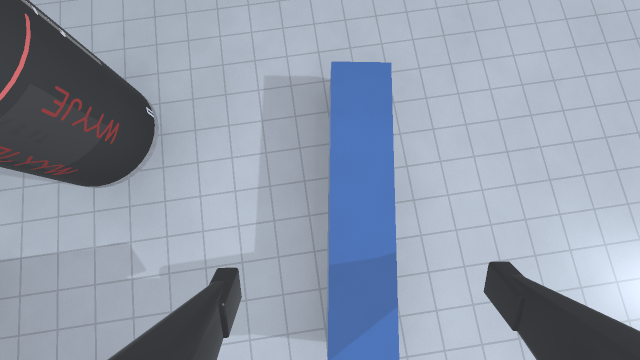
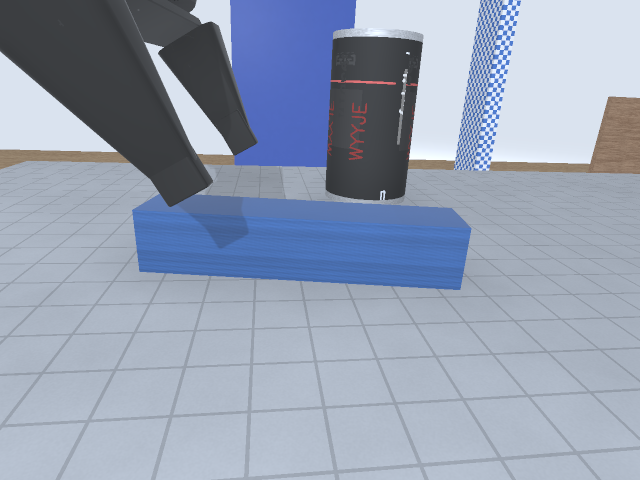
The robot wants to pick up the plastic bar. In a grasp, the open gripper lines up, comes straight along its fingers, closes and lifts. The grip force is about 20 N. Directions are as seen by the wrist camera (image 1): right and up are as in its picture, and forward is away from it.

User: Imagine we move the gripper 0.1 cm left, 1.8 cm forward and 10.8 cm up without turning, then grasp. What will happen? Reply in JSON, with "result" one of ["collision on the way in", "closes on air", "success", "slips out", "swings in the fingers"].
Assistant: {"result": "closes on air"}

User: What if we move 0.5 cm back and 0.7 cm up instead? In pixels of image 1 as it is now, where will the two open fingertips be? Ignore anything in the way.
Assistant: (237, 269) and (492, 263)

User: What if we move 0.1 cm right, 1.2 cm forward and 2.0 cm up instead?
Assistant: (250, 229) and (474, 224)
